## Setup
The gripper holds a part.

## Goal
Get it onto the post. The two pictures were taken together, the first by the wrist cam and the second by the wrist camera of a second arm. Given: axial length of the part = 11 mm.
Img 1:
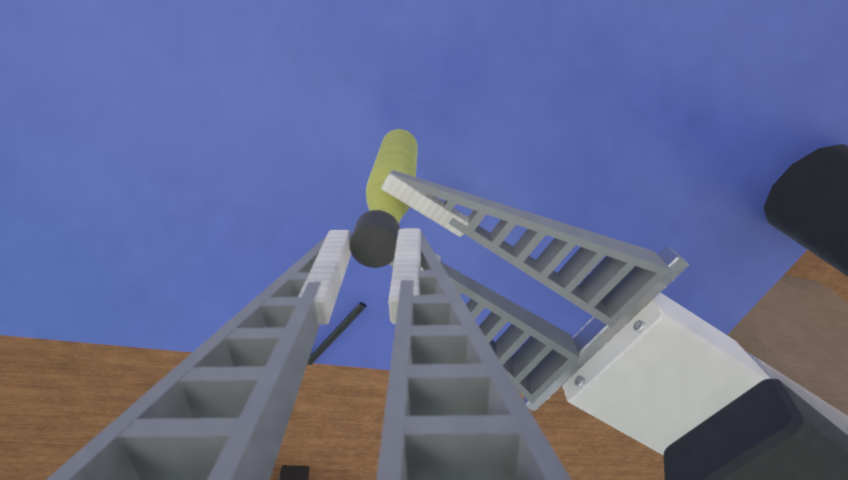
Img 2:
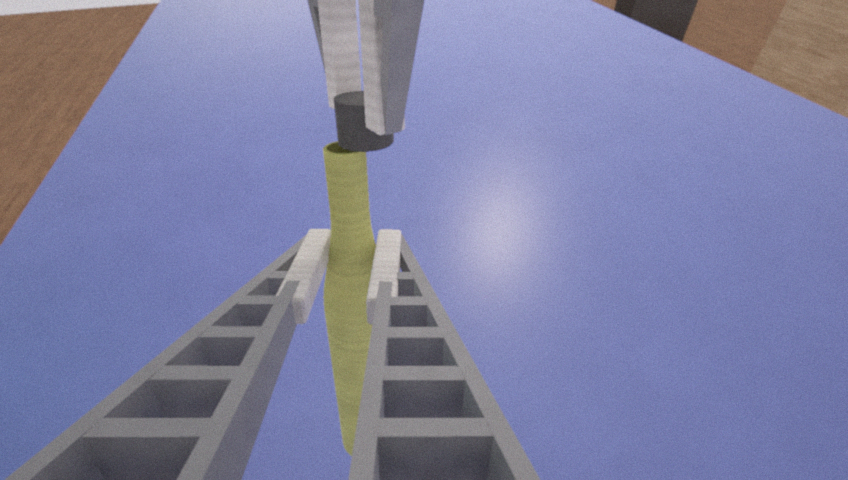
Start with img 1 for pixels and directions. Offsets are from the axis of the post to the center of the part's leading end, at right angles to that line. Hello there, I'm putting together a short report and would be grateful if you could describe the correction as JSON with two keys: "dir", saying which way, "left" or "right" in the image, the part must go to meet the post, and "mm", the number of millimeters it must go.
{"dir": "right", "mm": 1.5}
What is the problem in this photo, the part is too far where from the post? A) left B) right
A
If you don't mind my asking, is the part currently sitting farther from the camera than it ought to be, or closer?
closer
